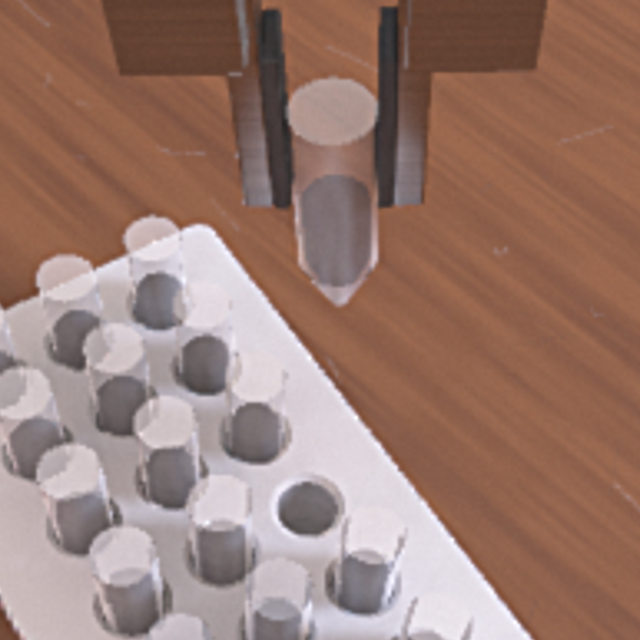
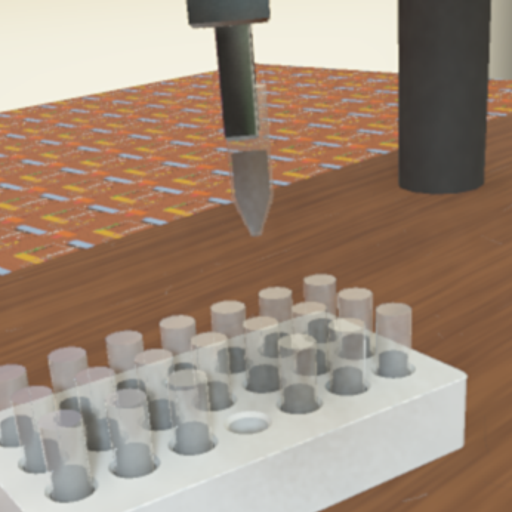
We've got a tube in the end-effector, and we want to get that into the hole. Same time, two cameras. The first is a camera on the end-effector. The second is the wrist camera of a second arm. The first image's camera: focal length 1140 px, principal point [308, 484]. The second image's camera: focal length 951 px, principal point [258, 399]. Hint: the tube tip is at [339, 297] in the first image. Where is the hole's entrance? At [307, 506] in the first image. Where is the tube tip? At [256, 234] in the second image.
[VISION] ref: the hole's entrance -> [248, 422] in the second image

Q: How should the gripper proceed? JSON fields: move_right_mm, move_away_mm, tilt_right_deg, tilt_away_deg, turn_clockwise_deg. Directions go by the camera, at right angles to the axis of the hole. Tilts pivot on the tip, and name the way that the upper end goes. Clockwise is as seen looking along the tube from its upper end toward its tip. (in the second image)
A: {"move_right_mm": -6.1, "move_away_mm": 2.5, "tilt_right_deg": 1, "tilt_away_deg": -5, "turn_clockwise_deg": 0}
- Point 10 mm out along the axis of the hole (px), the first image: [309, 483]
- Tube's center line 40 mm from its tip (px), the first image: [332, 112]
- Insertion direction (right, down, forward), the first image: [-0.04, 0.48, 0.88]
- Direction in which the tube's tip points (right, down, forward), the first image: [0.05, 0.46, 0.89]
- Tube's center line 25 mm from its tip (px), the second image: [248, 145]
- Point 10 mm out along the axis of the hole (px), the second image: [246, 394]
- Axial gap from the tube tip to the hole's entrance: 61.6 mm
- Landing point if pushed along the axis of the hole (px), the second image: [267, 425]
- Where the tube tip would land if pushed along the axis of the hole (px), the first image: [319, 480]
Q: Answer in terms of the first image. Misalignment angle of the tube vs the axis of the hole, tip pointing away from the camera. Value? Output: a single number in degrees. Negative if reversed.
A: 2
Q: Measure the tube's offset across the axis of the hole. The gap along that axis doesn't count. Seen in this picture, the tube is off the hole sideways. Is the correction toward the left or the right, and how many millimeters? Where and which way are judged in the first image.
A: Toward the left, 1.9 mm
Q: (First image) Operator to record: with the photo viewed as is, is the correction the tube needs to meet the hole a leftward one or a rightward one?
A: Leftward
